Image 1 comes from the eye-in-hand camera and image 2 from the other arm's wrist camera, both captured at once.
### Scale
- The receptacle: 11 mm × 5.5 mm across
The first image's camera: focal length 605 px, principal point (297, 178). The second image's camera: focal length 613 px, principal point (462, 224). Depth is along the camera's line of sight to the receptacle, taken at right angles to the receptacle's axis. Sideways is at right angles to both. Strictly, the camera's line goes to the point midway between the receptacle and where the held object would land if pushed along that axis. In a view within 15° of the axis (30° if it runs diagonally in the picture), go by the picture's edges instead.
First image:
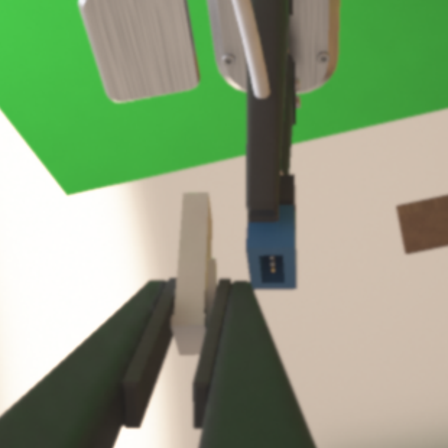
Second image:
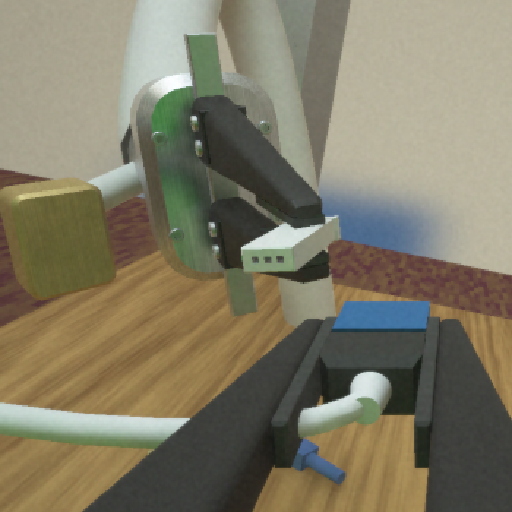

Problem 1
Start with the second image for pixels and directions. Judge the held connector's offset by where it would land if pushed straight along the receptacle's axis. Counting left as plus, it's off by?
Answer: 27 mm

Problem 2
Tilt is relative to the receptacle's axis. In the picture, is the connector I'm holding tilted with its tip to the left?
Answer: Yes

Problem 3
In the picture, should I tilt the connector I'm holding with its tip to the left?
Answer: No
